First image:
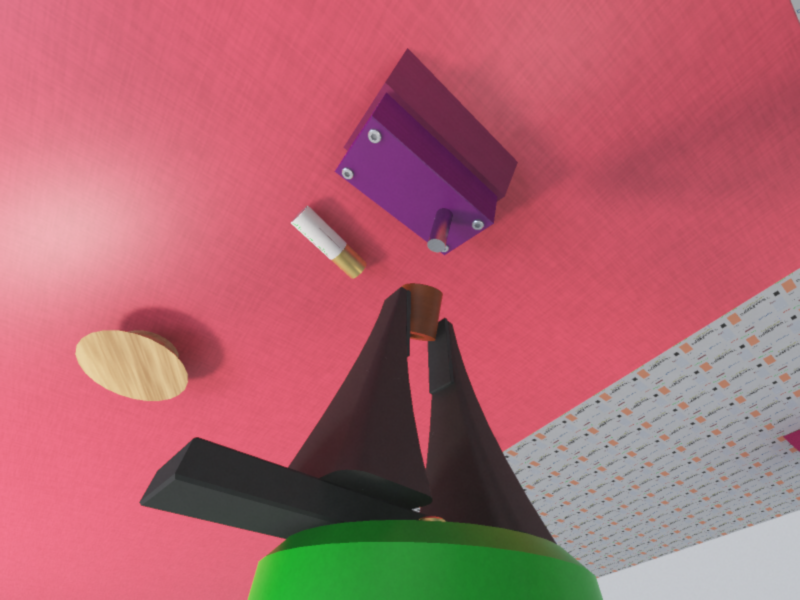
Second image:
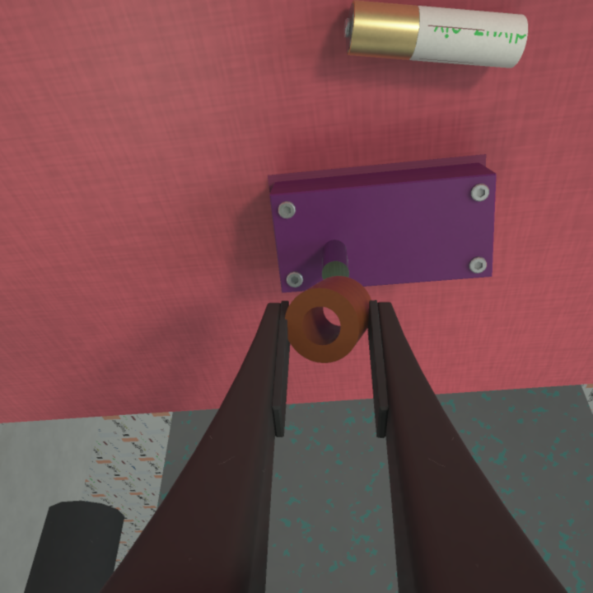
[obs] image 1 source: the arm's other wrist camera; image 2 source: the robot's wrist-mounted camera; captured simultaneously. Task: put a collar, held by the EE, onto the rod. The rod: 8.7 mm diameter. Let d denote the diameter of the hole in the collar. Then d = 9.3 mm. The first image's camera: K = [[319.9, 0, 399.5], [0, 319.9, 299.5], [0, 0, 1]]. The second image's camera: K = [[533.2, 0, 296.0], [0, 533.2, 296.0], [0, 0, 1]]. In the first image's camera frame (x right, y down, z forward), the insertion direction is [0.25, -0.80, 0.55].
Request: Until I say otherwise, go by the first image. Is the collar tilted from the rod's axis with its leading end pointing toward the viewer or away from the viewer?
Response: toward
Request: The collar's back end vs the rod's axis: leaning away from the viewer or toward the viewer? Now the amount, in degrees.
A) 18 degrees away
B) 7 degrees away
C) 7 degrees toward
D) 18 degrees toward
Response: A
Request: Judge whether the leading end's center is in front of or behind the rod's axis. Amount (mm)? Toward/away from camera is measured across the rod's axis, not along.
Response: 0 mm
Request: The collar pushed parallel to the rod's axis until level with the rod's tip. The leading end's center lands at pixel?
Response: (434, 245)
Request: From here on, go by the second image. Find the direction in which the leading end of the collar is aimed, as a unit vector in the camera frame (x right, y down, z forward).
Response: [0.30, -0.18, 0.94]
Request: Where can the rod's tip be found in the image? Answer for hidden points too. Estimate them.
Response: (335, 274)
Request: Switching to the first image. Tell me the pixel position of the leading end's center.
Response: (422, 290)
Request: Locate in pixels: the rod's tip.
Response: (436, 245)
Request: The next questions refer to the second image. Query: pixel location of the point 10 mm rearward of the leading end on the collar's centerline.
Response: (331, 316)
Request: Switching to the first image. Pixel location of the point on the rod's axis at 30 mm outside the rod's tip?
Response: (422, 295)
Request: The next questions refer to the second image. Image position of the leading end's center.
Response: (339, 308)
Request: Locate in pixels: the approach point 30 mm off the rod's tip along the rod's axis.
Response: (337, 314)
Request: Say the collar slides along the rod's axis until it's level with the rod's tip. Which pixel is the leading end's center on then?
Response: (337, 272)
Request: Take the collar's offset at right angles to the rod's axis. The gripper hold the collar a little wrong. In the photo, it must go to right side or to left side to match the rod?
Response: Left side
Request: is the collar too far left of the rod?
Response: no
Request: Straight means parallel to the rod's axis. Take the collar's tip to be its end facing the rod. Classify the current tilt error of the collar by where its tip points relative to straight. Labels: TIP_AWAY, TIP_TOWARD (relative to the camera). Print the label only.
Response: TIP_AWAY
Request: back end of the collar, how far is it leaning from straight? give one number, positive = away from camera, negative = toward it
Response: -13°
